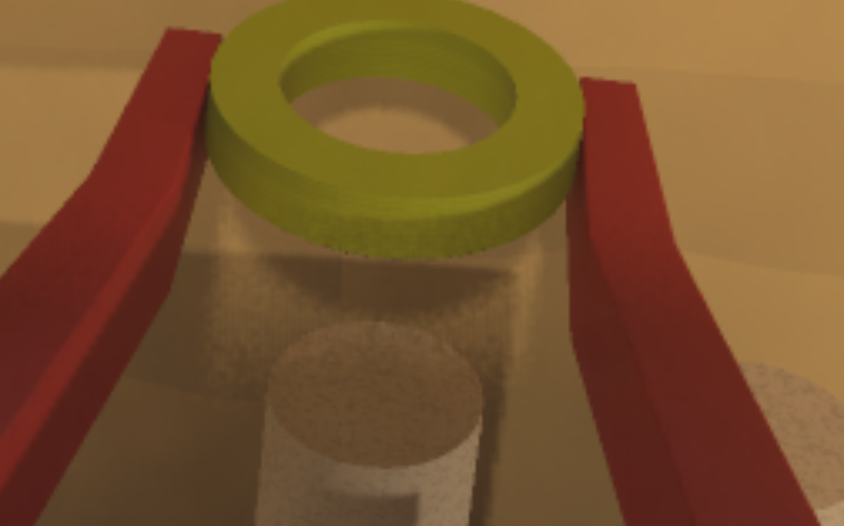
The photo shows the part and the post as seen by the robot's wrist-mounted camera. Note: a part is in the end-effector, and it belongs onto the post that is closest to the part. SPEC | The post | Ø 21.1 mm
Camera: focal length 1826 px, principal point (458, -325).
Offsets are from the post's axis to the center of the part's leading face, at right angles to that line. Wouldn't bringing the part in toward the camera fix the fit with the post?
Yes
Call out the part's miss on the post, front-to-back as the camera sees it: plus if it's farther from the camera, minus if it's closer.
+0.8 mm
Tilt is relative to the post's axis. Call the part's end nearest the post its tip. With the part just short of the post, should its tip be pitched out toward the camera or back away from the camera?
Out toward the camera
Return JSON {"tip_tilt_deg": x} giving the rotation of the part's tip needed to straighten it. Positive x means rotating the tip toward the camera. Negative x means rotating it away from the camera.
{"tip_tilt_deg": 2}
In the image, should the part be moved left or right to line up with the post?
Right
